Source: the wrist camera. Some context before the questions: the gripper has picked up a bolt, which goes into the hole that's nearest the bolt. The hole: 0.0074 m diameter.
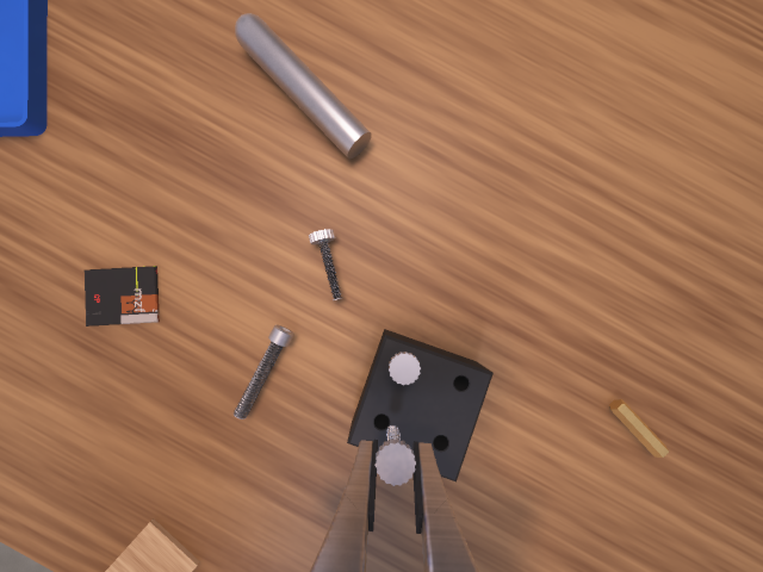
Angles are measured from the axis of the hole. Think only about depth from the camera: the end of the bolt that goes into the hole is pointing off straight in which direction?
Away from the camera

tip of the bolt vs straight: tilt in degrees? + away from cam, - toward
+6°

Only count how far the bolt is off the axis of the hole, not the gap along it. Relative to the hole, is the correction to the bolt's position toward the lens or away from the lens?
Toward the lens

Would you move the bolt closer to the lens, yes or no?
Yes

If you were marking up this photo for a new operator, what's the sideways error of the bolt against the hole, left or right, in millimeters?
Right, 5.1 mm

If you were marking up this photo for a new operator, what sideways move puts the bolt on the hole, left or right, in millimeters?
Left, 5.1 mm
